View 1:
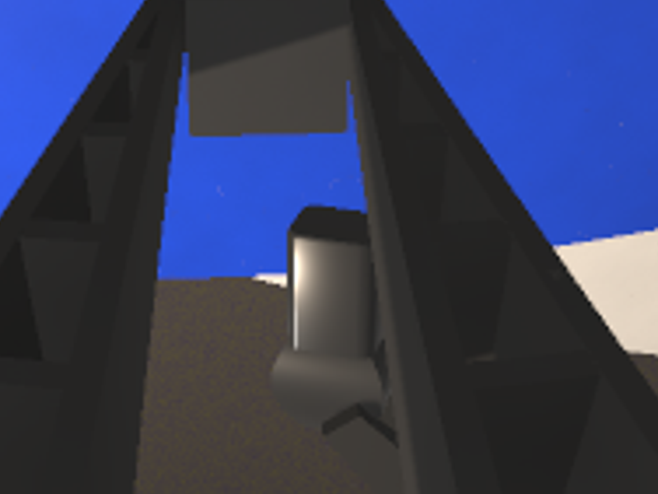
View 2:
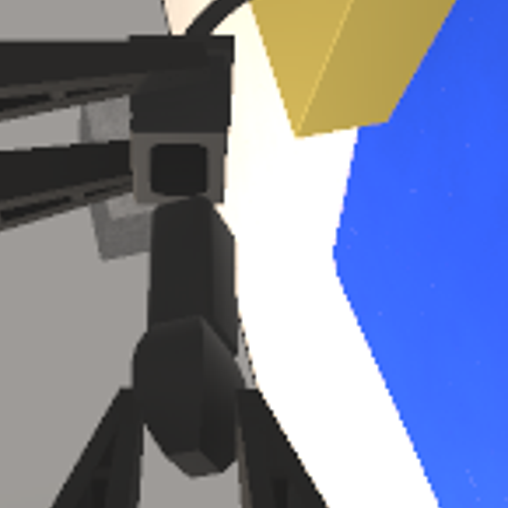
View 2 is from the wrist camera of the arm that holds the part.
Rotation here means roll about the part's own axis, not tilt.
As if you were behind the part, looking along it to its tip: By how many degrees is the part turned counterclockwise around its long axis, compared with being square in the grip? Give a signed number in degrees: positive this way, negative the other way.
23
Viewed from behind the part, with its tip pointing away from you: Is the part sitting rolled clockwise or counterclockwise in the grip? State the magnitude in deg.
23° counterclockwise
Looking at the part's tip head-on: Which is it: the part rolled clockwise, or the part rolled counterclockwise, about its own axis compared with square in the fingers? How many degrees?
23° clockwise
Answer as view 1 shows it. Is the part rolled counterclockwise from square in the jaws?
No
